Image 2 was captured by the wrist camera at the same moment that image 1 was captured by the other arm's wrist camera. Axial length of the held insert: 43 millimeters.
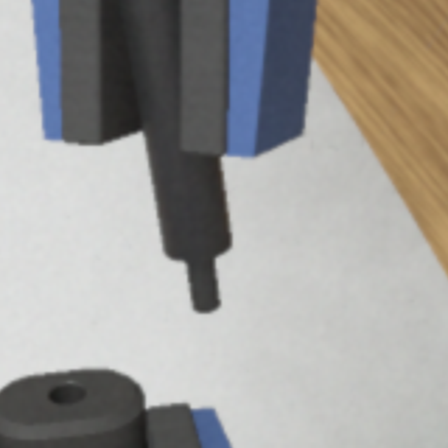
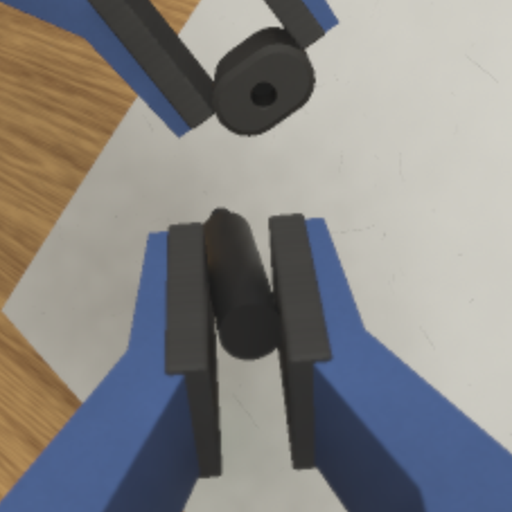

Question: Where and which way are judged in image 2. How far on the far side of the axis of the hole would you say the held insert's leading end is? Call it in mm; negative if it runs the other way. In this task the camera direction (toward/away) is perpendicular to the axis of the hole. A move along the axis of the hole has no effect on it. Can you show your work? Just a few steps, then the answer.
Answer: Image 2: leading end at [220, 216], hole at [263, 95]
Image 1: leading end at [206, 306], hole at [67, 392]
Let g be the gap along the axis, d the offset away from image 2's camera, and s the offset to the right in image 2
s ≈ -8.8 mm
In image 2 it looks 21.2 mm out along the axis: 0.24 g + 0.96 d + 0.11 s = 21.2
In image 1 it looks 9.3 mm out along the axis: 0.82 g + 0.48 d + 0.33 s = 9.3
Solving: g = 1.6 mm, d = 22.7 mm
Answer: 22.7

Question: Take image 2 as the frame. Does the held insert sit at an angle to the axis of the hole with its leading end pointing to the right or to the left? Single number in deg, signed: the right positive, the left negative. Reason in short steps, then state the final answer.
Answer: Leading end at [220, 216]
30 mm back along its center line: [239, 289]
If it were straight, that would be at [218, 289]
The difference has a component of 21.8 px to the right
At about 6.48 px/mm, that's 21.8 / 6.48 = 3.4 mm
Its back end leans asin(3.4 / 30) = 7° that way, so its leading end points to the left
Answer: -7

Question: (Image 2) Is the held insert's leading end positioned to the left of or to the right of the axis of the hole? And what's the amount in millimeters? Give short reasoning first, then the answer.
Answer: Leading end at [220, 216], hole at [263, 95]
Gap along the axis ≈ 1.7 mm
Pushed straight in, it lands at [220, 213]
Its miss has a component of 47.7 px to the left
Scale that way ≈ 5.43 px/mm
Offset = 47.7 / 5.43 = 8.8 mm
Answer: 8.8 mm left
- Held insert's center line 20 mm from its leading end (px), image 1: [186, 168]
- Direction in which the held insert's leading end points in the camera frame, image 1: [0.20, 0.85, 0.49]
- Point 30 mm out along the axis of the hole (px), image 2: [271, 144]
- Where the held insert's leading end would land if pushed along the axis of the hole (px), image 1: [207, 317]

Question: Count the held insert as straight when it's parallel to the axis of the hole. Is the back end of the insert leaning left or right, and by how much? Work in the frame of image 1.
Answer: Left, 5°

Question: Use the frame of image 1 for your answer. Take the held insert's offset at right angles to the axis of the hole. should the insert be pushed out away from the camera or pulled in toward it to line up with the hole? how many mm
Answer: pulled in toward the camera, 15.4 mm

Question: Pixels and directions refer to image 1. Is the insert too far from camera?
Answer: Yes
